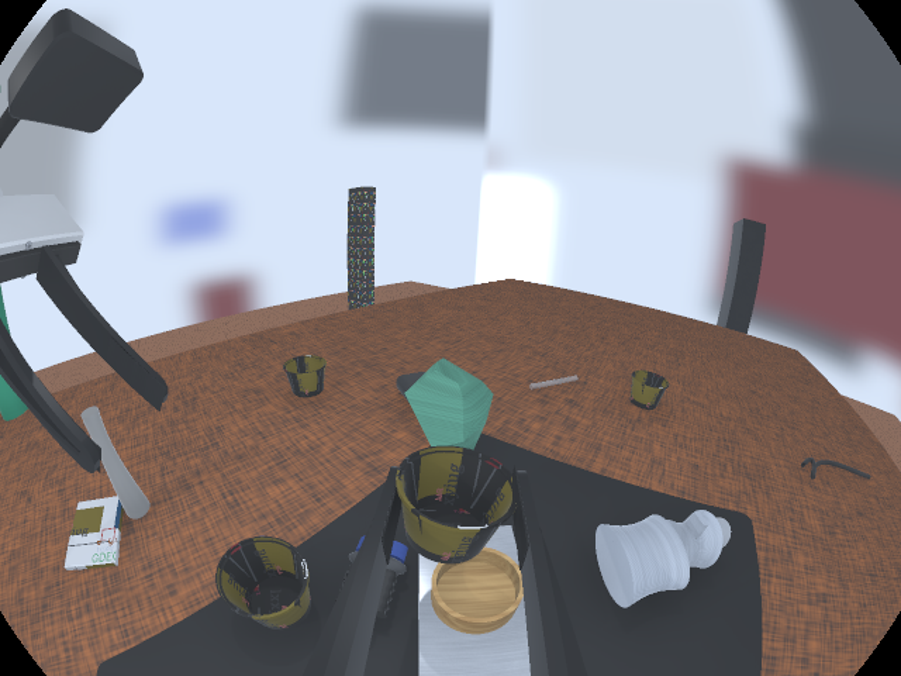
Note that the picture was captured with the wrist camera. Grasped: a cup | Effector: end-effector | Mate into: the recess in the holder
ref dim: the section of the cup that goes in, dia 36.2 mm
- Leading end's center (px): (445, 532)
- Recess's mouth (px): (478, 582)
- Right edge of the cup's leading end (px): (485, 539)
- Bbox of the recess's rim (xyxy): [436, 550, 520, 618]
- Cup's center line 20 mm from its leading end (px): (453, 502)
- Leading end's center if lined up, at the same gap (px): (486, 552)
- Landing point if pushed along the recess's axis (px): (443, 563)
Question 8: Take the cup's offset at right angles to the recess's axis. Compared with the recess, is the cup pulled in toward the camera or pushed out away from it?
Pushed out
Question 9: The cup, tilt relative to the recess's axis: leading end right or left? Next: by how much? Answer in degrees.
6.3 degrees left
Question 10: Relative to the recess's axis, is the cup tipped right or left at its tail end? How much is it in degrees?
6.3 degrees right
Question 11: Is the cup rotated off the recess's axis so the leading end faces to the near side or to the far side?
Near side
